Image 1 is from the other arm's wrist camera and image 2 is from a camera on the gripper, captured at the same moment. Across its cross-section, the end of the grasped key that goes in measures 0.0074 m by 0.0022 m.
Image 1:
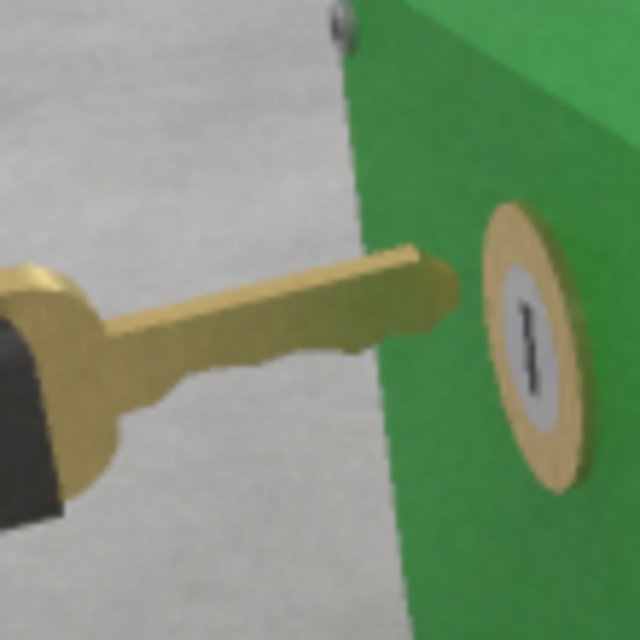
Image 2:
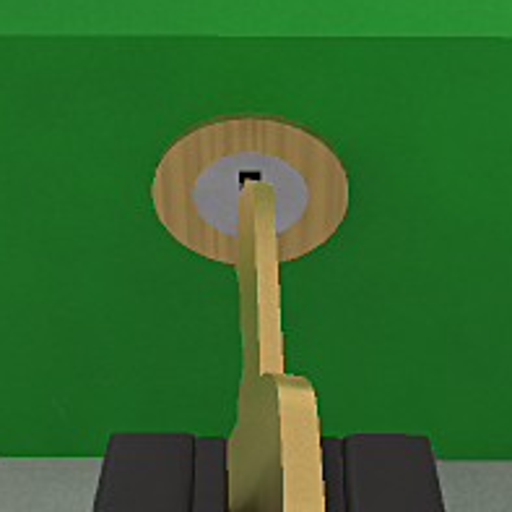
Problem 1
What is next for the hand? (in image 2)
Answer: Tilt the grasped key's back end 2 deg left and 3 deg toward the camera, pivoting on its tip. Roll it 17 deg counterclockwise, as seen from its back end. Move the grasped key 6.5 mm away from the camera. Then guide it straight in.
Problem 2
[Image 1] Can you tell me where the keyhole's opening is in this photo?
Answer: [530, 349]
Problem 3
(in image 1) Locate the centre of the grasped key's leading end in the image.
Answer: [454, 283]
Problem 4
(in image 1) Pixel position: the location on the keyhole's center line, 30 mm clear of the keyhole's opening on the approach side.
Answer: [158, 422]
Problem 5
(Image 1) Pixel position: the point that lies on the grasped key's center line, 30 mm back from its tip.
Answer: [78, 377]
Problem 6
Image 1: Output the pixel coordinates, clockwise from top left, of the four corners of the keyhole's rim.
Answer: [521, 298], [531, 306], [540, 399], [530, 390]
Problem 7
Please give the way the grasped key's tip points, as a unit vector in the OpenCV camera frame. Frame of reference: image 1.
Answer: [0.91, -0.28, 0.30]
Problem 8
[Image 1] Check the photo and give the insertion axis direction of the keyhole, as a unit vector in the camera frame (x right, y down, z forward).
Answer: [0.93, -0.23, 0.28]
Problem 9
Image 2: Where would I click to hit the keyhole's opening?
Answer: [250, 195]
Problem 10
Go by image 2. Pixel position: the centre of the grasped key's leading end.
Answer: [252, 187]
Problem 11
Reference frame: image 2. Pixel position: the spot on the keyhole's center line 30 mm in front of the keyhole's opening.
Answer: [244, 415]
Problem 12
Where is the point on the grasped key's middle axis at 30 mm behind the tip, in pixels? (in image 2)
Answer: [261, 434]
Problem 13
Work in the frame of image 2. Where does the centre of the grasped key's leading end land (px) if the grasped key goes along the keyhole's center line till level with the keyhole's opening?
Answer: [253, 153]
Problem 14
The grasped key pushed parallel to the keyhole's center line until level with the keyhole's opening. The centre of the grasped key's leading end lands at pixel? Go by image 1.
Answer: [524, 270]
